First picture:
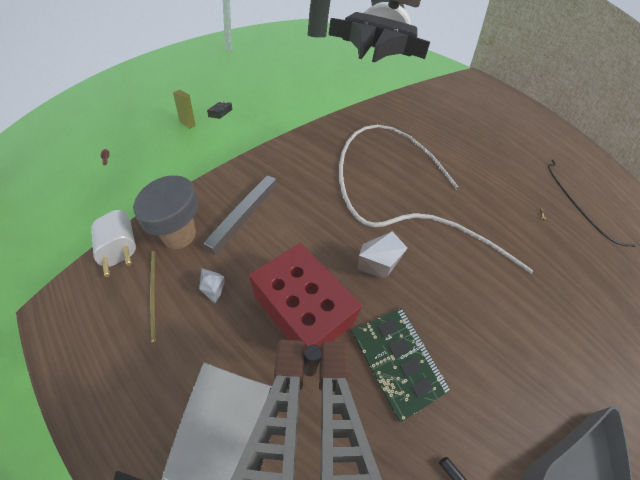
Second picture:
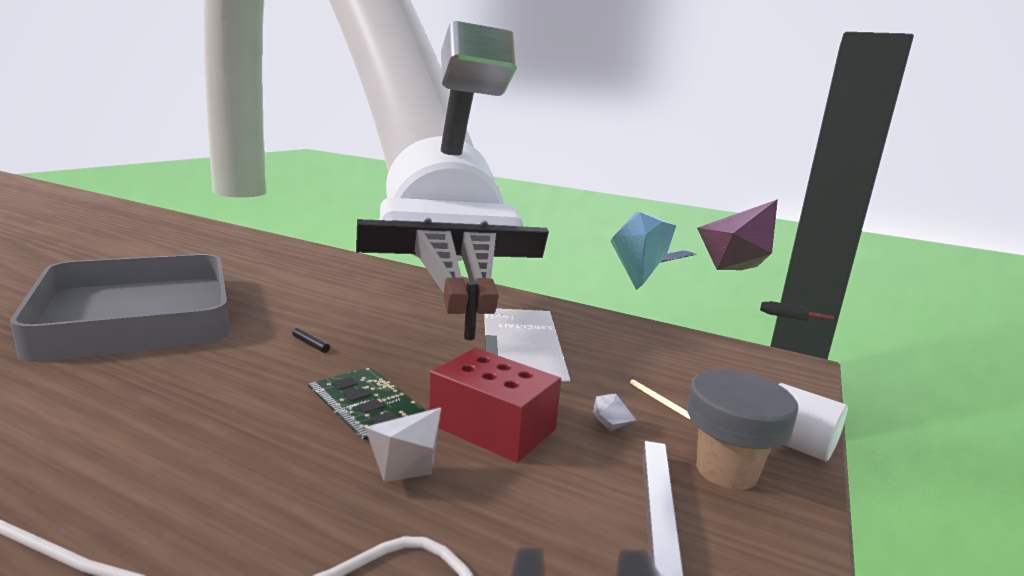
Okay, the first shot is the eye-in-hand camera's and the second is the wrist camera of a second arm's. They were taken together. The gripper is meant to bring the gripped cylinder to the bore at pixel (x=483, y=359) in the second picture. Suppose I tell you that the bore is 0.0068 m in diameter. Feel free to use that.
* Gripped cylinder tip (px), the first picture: (309, 370)
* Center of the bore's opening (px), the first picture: (308, 318)
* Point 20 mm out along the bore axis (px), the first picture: (309, 301)
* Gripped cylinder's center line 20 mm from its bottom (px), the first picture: (311, 360)
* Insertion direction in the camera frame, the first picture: [-0.07, 0.61, 0.79]
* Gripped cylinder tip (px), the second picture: (469, 338)
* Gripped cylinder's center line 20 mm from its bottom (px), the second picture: (471, 303)
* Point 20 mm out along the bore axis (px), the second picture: (485, 322)
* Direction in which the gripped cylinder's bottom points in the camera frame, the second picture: [-0.07, 0.94, 0.33]
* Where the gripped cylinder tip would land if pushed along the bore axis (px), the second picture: (469, 338)
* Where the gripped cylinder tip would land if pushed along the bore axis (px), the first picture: (309, 370)

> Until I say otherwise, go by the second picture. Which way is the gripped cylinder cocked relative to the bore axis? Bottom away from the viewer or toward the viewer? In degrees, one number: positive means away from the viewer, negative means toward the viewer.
0

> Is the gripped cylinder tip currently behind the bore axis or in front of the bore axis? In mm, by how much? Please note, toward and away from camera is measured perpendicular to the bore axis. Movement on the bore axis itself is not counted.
24.7 mm behind

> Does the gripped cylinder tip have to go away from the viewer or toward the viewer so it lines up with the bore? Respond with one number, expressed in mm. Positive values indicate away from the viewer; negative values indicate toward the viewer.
-24.7
